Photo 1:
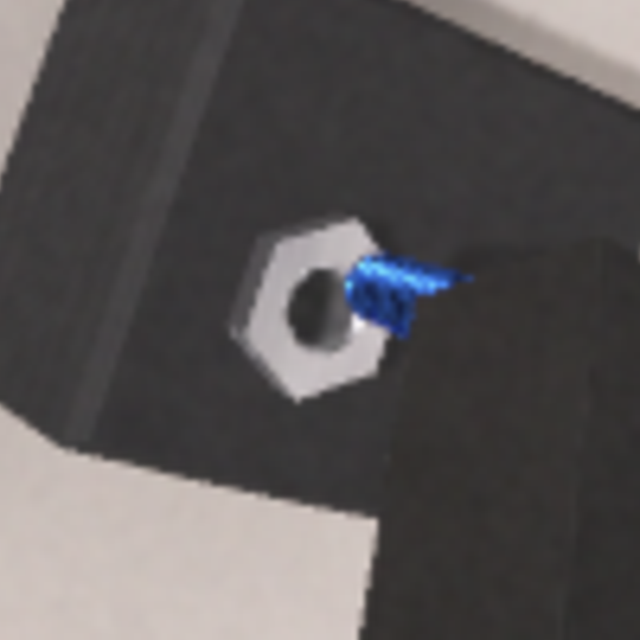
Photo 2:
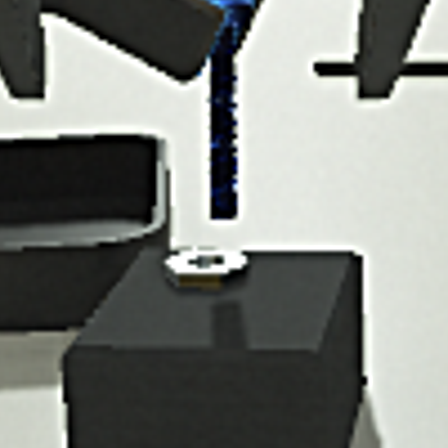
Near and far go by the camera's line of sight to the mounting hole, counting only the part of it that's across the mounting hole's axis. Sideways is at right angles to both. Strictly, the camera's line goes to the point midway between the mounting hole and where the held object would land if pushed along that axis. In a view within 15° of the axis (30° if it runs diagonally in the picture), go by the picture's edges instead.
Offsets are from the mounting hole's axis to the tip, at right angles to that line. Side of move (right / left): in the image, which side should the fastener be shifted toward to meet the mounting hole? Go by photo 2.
Left
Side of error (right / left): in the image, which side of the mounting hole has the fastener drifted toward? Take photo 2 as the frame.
Right
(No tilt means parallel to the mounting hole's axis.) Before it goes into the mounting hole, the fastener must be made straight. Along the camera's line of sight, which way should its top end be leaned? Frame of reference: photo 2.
Toward the camera
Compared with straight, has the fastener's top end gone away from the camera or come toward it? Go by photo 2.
Away
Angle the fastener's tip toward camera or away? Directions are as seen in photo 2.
away
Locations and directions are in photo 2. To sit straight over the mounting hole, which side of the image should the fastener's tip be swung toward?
Right
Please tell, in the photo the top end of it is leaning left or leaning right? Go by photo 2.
right
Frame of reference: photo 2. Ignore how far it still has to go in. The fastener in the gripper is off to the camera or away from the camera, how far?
Away from the camera, 1.6 mm.
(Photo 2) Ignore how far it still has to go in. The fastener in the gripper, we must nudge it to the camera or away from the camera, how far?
To the camera, 1.6 mm.
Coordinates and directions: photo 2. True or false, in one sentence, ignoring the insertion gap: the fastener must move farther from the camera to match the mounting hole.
False, it must not move farther from the camera.
